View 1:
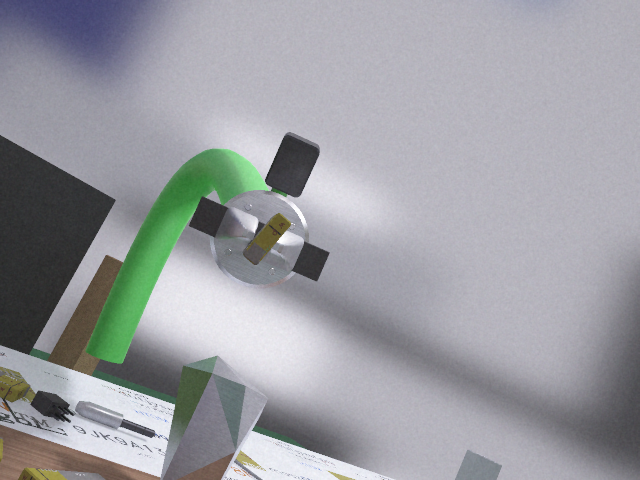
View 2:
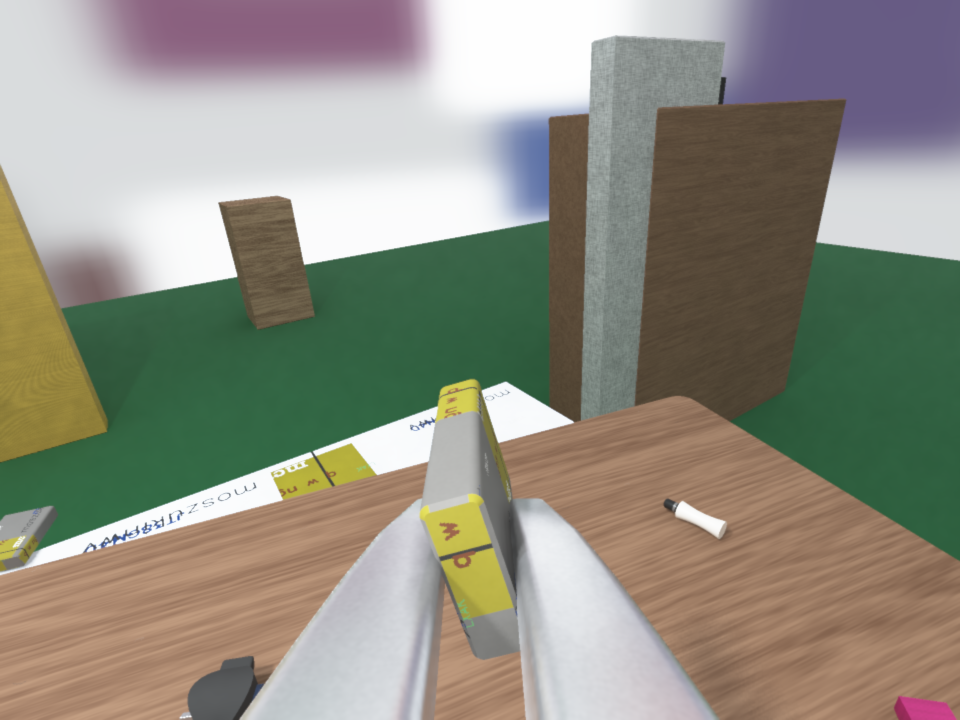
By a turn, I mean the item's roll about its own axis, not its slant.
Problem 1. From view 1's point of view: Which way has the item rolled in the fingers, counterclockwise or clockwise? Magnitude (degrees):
16.7 deg clockwise

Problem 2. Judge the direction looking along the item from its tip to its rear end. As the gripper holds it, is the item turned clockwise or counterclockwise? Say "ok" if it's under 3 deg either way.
clockwise

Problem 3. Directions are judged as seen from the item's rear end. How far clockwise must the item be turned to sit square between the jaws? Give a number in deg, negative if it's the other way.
16.7

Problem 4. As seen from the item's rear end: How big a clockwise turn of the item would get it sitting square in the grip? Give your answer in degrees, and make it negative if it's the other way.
16.7
